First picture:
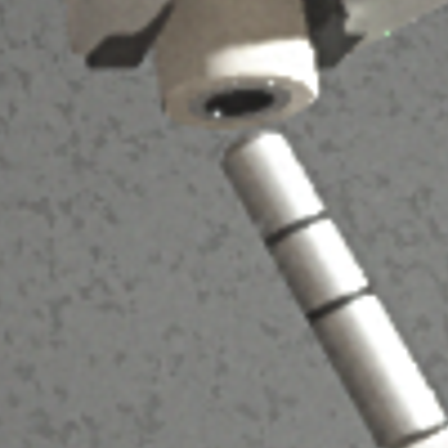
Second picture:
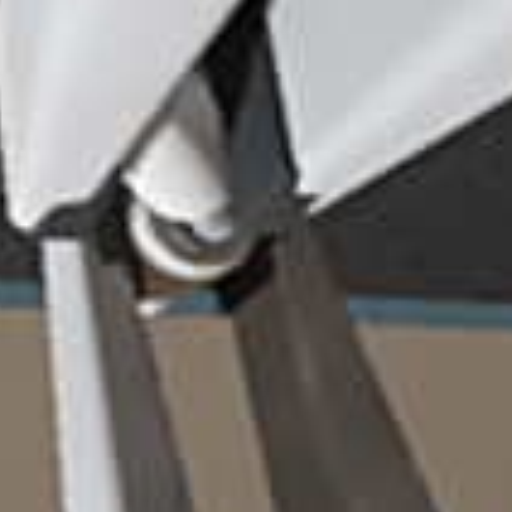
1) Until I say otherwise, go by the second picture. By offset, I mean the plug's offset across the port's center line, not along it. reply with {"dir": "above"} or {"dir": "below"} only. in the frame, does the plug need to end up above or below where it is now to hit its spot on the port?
{"dir": "above"}
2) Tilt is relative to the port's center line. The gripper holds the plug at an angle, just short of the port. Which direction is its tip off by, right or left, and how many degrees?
Right, 22 degrees
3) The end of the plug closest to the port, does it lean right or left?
It leans right.
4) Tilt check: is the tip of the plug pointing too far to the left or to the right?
right
